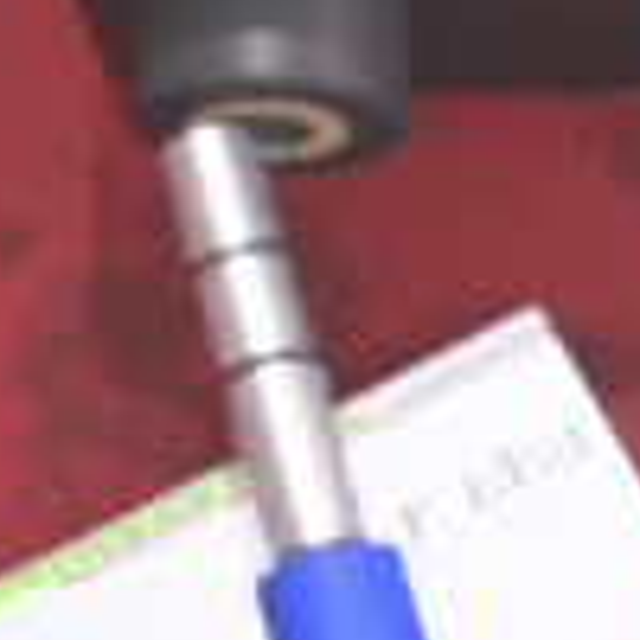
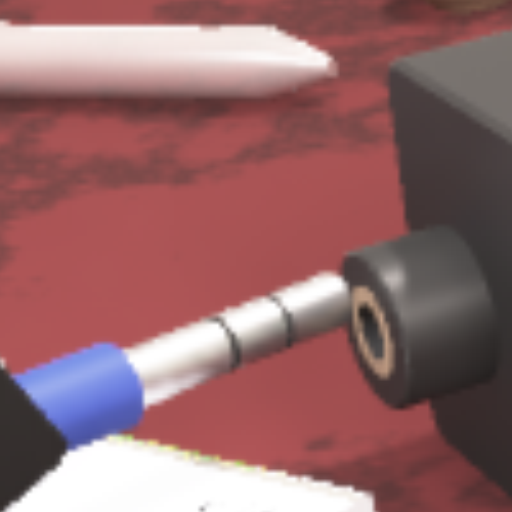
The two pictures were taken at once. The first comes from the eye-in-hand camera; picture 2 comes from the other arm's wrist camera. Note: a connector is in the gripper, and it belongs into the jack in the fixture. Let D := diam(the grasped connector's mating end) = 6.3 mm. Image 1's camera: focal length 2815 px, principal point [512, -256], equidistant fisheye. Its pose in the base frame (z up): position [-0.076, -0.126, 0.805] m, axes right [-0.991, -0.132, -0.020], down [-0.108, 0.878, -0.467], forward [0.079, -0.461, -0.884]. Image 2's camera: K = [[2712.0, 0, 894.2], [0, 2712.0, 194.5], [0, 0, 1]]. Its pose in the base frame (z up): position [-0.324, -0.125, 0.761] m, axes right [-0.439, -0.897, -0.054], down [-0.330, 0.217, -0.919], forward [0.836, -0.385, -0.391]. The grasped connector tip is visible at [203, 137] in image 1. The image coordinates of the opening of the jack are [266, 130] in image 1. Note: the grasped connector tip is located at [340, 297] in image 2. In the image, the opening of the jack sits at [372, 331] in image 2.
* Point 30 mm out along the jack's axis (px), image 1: [252, 577]
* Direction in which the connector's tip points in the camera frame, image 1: [-0.29, -0.81, 0.50]
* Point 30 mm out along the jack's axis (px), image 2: [112, 411]
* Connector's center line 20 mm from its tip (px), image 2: [195, 354]
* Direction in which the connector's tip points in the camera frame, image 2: [0.63, -0.28, 0.72]
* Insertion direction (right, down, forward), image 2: [0.83, -0.26, 0.49]
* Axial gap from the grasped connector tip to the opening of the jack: 2 mm
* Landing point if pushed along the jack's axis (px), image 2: [354, 292]
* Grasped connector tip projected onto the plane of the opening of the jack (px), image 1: [204, 112]
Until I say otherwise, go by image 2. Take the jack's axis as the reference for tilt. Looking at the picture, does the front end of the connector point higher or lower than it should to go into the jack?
higher
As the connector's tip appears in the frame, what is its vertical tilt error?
Tip tilted up
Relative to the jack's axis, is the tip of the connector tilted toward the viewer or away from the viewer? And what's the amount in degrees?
16.9° away
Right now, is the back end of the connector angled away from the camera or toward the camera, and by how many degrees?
Toward the camera, 16.9 degrees
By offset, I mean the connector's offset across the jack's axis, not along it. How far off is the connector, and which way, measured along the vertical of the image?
5 mm toward the top
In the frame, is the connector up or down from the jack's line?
It's up from the line in the frame.
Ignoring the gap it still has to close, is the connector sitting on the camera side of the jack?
No
